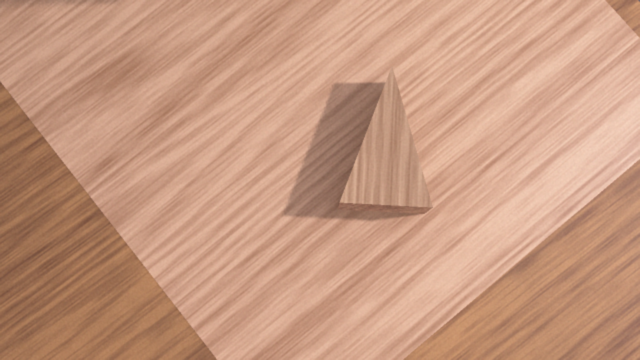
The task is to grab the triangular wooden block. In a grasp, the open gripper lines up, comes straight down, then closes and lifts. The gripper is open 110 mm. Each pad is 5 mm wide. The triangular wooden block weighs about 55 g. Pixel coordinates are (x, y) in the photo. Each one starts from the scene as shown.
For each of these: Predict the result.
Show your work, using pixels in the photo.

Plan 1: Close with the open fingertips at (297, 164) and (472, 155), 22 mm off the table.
Way in: clear.
The fingers overlap it by 16 mm from their tips.
Width at the pads: 37 mm
Once gripped, the pads press on it about 20° from head-on.
Weight: about 55 g
Center of mass: (385, 162), 1 mm horizontally from the middle of where it's gripped
The pads can hold that.
Answer: It's held firmly, and lifts cleanly.

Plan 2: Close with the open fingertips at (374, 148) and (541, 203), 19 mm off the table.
Way in: a finger hits the triangular wooden block at (373, 145).
Answer: A finger hits the triangular wooden block on the way in.

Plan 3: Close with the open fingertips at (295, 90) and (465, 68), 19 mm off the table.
Way in: clear.
The fingers overlap it by 18 mm from their tips.
Width at the pads: 2 mm
Once gripped, the pads press on it about 20° from head-on.
Weight: about 55 g
Center of mass: (385, 162), 55 mm horizontally from the middle of where it's gripped
The pads can hold that.
Answer: It's held firmly, and lifts cleanly.

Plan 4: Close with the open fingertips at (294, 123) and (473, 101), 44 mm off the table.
Way in: clear.
Between the pads: nothing. They close 6 mm short of it.
Answer: The fingers miss it, and close on air.

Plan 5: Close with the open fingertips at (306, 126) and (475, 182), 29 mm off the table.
Way in: clear.
The fingers overlap it by 9 mm from their tips.
Width at the pads: 37 mm
Once gripped, the pads press on it about 20° from head-on.
Weight: about 55 g
Center of mass: (385, 162), 4 mm horizontally from the middle of where it's gripped
The pads can hold that.
Answer: It's held firmly, and lifts cleanly.

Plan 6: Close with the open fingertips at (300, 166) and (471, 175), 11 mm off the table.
Way in: clear.
The fingers overlap it by 27 mm from their tips.
Width at the pads: 40 mm
Once gripped, the pads press on it about 20° from head-on.
Weight: about 55 g
Center of mass: (385, 162), 4 mm horizontally from the middle of where it's gripped
The pads can hold that.
Answer: It's held firmly, and lifts cleanly.

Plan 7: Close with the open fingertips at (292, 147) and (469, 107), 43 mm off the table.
Way in: clear.
Between the pads: nothing. They close 5 mm short of it.
Answer: The fingers miss it, and close on air.
